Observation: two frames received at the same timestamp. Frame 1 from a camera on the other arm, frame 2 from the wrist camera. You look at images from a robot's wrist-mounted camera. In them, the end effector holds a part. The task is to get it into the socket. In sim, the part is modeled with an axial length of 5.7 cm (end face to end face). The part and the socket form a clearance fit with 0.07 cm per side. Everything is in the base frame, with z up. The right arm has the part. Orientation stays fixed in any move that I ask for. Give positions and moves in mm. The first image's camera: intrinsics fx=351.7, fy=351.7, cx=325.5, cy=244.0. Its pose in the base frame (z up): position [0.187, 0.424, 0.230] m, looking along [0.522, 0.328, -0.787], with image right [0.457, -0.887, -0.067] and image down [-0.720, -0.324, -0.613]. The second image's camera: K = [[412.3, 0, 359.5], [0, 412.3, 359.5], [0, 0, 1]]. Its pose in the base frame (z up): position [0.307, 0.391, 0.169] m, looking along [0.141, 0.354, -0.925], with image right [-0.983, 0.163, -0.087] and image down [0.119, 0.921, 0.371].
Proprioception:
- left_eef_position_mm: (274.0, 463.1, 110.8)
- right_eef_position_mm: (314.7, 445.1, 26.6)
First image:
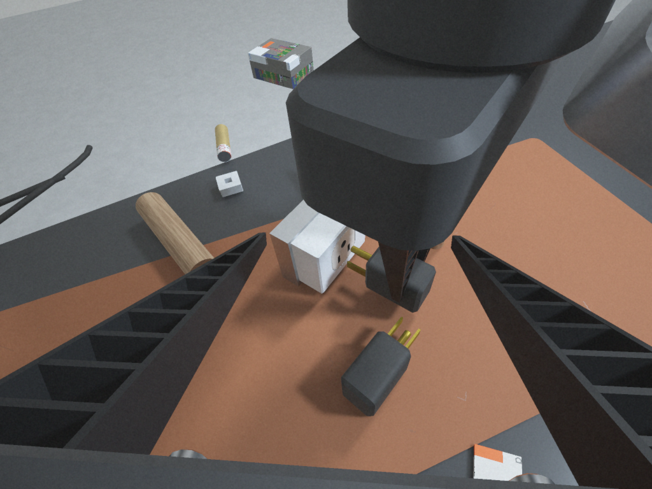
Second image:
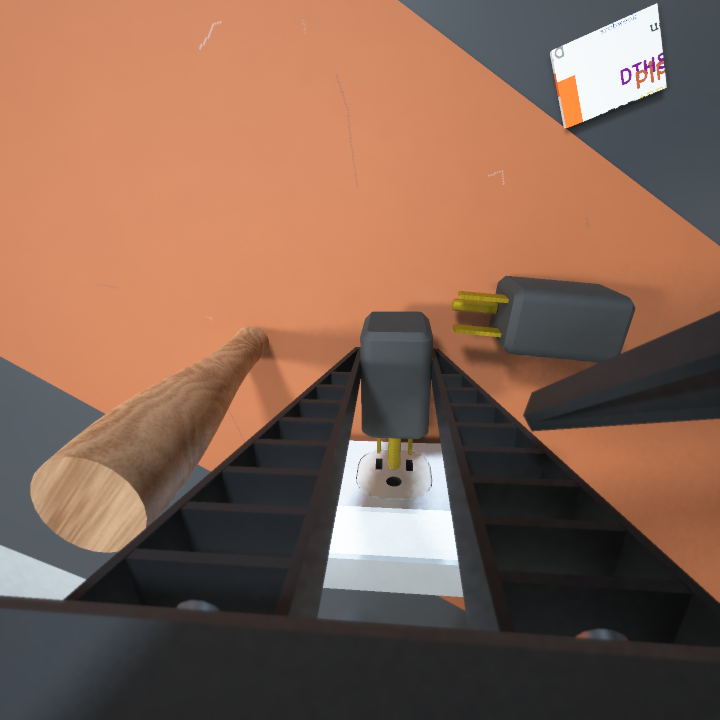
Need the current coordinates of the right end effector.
(314.7, 445.1, 26.6)
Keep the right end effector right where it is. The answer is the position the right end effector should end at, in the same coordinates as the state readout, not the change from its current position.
(314.7, 445.1, 26.6)
